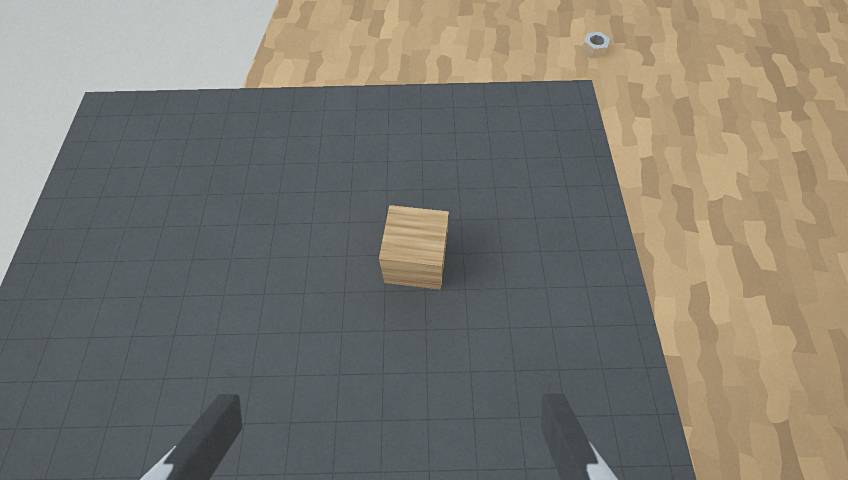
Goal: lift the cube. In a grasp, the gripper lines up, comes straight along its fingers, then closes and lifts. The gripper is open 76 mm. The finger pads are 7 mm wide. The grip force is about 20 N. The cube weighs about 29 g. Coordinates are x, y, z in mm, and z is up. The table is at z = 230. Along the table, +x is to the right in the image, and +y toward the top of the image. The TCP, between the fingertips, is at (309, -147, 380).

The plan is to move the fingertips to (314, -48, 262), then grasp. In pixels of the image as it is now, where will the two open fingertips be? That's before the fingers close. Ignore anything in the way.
(355, 257) and (486, 256)

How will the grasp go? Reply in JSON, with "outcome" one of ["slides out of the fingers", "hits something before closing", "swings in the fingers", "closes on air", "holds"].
{"outcome": "holds"}

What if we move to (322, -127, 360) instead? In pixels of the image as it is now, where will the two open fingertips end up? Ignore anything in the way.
(319, 353) and (562, 352)

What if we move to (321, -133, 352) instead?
(317, 376) and (553, 376)

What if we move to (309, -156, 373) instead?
(245, 451) and (539, 451)
